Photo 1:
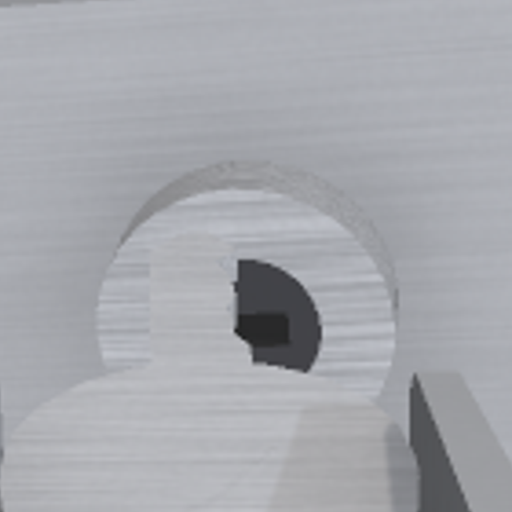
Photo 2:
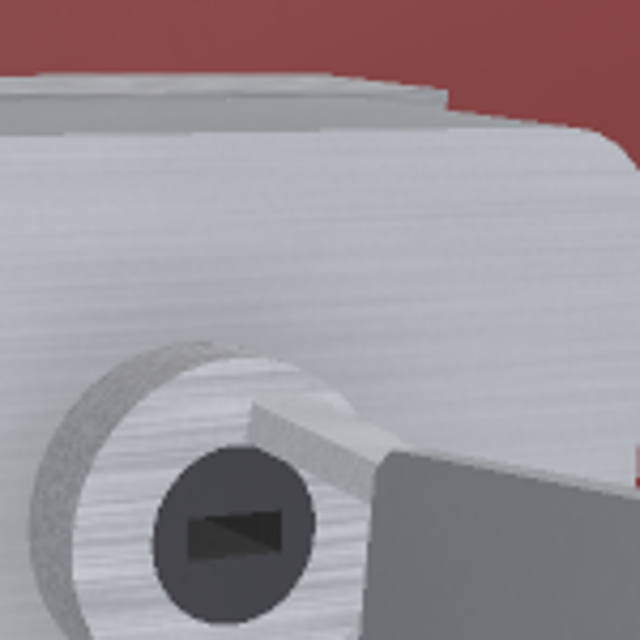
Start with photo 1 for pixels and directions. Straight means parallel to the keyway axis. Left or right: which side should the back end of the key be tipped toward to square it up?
Left
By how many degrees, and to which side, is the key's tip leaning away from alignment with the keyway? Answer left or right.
10.4 degrees, left
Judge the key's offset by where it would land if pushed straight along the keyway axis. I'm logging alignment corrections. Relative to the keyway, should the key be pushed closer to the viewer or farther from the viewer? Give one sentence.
It should be pushed farther from the viewer.
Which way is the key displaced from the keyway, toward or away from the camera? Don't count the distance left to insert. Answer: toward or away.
toward
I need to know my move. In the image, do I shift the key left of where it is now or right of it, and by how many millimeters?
Right of it, 5.9 mm
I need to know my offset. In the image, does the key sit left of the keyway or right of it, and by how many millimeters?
Left of it, 5.9 mm
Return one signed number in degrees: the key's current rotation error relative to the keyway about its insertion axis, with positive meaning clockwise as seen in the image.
5.8
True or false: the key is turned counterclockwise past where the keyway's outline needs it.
False
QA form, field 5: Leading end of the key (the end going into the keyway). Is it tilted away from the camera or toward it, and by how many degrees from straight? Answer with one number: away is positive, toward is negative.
-4.3°
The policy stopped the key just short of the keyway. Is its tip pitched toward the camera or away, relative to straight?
Its tip is pitched toward the camera.
